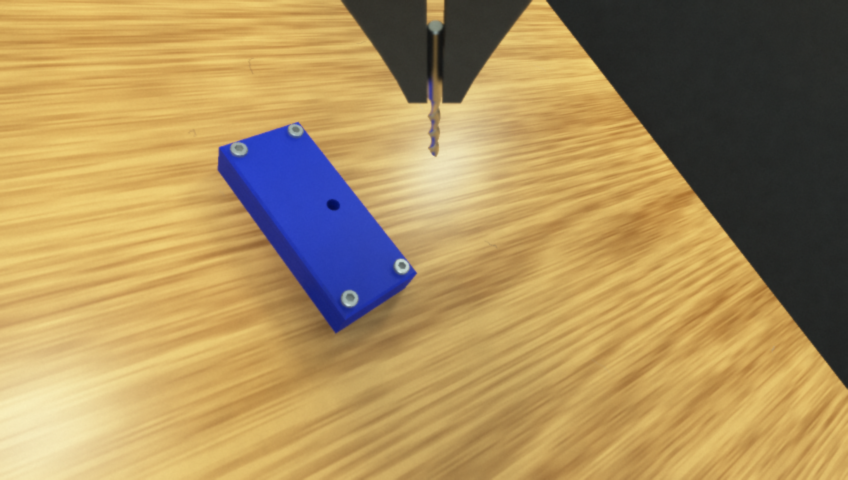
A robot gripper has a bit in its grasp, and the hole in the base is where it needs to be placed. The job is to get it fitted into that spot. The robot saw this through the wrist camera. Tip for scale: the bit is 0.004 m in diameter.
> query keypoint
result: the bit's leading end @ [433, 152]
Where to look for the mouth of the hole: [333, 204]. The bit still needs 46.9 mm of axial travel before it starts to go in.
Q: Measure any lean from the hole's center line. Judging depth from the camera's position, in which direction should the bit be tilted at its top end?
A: Away from the camera's position
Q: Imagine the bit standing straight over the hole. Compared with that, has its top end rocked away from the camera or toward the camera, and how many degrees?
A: Toward the camera, 21.1 degrees.
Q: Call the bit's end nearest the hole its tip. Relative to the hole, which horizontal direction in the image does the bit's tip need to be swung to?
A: Left
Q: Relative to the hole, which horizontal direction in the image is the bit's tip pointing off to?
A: Right
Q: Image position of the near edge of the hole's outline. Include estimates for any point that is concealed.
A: [330, 209]
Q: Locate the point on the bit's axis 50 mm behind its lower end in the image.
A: [434, 58]
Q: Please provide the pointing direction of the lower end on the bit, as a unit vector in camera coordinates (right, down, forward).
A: [0.01, 0.31, 0.95]
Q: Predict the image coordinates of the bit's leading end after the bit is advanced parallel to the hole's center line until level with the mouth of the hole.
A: [391, 221]
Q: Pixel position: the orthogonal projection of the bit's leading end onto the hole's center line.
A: [364, 128]
